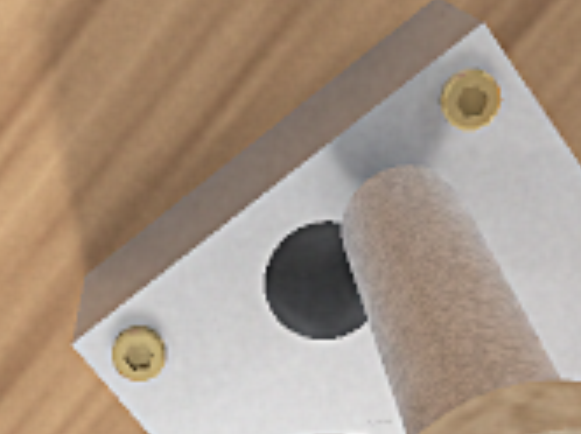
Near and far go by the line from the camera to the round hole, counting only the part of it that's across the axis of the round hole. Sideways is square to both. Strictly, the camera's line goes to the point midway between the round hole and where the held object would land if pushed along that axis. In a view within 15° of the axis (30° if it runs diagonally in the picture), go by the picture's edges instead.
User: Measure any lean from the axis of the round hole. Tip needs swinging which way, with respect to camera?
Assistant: Away from the camera.
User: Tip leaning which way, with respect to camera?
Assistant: Toward the camera.
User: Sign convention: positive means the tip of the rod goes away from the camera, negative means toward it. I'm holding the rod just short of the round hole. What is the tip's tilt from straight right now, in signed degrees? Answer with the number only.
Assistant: -8
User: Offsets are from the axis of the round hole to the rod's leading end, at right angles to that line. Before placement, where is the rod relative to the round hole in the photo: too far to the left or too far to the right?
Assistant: It's too far to the right.
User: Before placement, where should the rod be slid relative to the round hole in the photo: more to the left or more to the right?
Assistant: It should be slid more to the left.
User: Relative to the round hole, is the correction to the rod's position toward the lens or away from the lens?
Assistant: Away from the lens
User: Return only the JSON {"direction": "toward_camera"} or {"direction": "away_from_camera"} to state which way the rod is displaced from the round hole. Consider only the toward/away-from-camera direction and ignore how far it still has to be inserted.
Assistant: {"direction": "toward_camera"}
